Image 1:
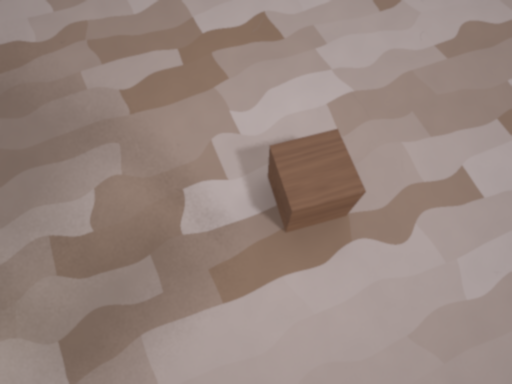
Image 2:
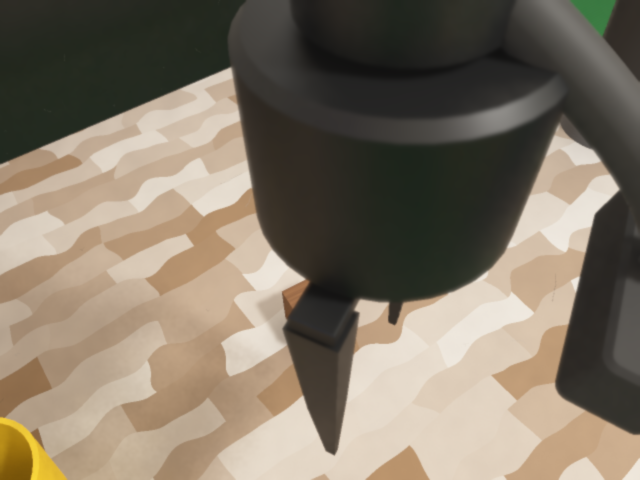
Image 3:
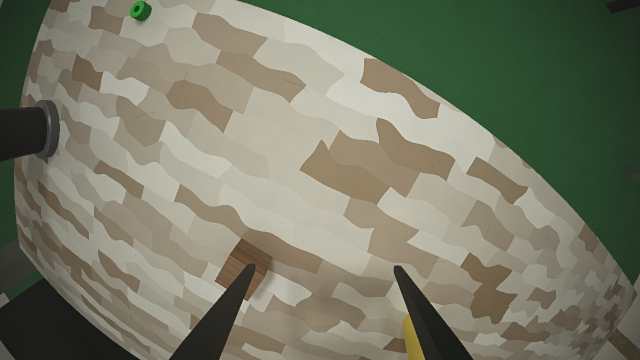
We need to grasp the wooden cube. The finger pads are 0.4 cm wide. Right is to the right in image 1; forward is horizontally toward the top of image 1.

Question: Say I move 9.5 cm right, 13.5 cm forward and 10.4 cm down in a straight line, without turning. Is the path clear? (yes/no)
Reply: yes
